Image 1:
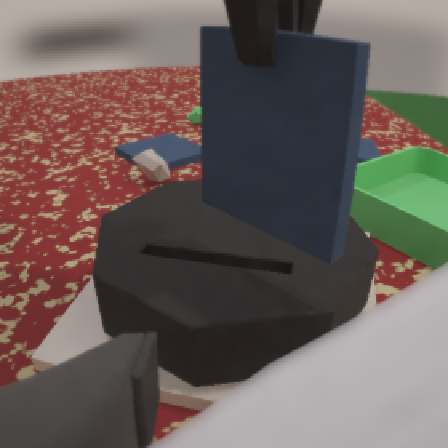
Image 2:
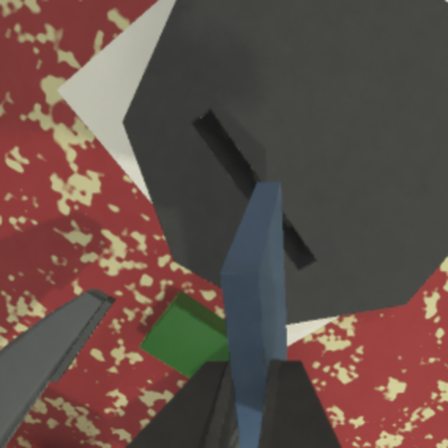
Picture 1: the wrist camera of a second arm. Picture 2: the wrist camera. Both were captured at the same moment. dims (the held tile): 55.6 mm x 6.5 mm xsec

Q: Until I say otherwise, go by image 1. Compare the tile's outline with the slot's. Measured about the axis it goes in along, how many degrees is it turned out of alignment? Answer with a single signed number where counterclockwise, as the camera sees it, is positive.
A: -33 degrees
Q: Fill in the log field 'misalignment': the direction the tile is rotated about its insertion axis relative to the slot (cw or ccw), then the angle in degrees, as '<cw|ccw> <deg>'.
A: cw 33
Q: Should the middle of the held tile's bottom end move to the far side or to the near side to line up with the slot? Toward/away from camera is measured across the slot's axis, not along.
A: far side
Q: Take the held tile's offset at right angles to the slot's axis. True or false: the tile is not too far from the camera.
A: True
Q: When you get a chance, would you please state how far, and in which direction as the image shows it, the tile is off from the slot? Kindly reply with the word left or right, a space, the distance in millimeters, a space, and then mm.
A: right 17.1 mm
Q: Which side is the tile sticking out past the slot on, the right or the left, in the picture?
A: right
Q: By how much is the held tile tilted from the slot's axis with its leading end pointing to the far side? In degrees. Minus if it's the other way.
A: 0
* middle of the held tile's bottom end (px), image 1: (266, 226)
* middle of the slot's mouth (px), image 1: (215, 257)
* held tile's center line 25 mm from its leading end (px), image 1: (270, 153)
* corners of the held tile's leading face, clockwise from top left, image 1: (201, 201), (215, 196), (342, 256), (330, 265)
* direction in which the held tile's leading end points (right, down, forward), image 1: [-0.01, 0.86, 0.52]
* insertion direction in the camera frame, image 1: [-0.01, 0.86, 0.51]
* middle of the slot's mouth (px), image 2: (258, 197)
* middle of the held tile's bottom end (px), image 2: (273, 274)
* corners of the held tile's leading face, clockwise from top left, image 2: (257, 182), (280, 182), (287, 349), (268, 349)
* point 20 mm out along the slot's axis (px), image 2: (251, 216)
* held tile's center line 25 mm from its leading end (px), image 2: (266, 313)
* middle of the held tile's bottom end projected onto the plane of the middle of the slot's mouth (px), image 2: (277, 251)
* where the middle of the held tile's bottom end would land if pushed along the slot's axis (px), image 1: (263, 273)
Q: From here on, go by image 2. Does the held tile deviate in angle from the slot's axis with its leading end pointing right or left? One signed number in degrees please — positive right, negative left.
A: 0
